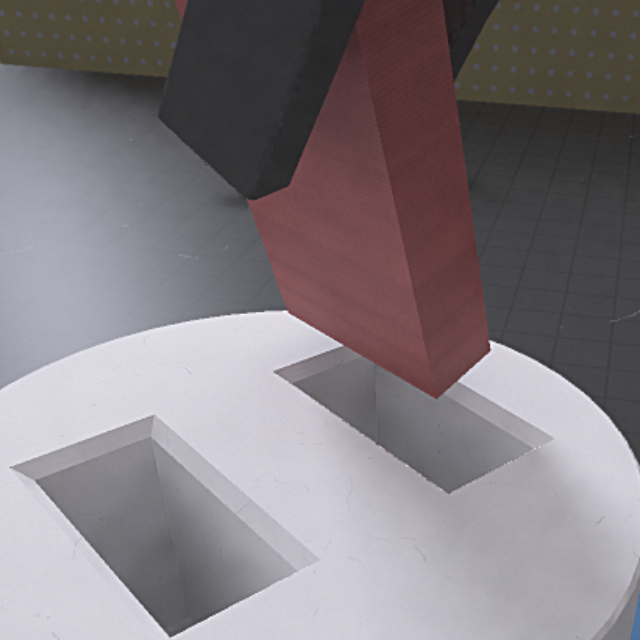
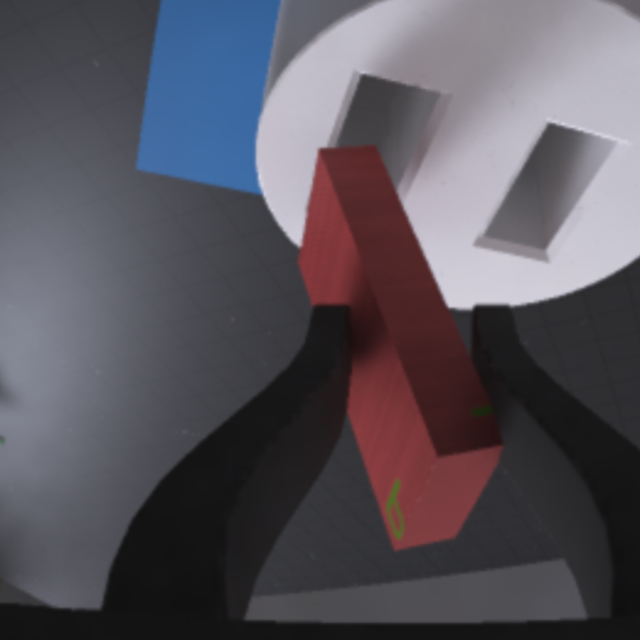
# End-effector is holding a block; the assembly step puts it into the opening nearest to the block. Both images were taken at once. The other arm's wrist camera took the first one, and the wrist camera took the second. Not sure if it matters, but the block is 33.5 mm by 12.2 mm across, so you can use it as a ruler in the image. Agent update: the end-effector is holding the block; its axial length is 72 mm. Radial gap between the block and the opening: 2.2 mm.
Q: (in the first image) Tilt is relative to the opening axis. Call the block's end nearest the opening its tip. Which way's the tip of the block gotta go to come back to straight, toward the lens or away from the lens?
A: Toward
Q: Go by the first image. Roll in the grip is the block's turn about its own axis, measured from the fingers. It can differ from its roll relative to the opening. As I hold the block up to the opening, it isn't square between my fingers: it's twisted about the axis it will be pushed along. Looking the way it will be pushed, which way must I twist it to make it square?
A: Counterclockwise
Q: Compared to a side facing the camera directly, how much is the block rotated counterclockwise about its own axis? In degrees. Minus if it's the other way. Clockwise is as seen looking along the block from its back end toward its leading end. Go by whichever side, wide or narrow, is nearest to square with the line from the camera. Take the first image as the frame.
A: 35
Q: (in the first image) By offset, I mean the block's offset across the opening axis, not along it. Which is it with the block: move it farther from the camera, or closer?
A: Move it closer to the camera, 12.5 mm.
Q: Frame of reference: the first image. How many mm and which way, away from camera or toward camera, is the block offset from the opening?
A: 12.5 mm away from the camera.
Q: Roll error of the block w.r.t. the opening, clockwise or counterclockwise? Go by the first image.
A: counterclockwise
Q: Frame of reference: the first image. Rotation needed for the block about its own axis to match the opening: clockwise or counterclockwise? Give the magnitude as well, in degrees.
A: 5° clockwise
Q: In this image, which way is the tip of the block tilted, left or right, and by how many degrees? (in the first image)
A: Right, 10 degrees
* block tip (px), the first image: [385, 331]
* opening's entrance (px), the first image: [407, 403]
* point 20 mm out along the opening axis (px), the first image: [405, 278]
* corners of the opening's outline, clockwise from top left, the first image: [289, 372], [374, 341], [535, 437], [448, 481]
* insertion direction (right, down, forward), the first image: [-0.03, 0.81, 0.59]
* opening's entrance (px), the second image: [374, 155]
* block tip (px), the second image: [334, 206]
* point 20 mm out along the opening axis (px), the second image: [372, 225]
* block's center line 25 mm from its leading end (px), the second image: [367, 292]
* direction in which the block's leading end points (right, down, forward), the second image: [-0.31, -0.75, 0.58]
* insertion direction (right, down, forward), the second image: [0.00, -0.79, 0.61]
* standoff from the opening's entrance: 5.7 mm
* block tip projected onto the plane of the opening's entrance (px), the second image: [336, 187]
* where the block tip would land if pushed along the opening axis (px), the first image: [386, 363]
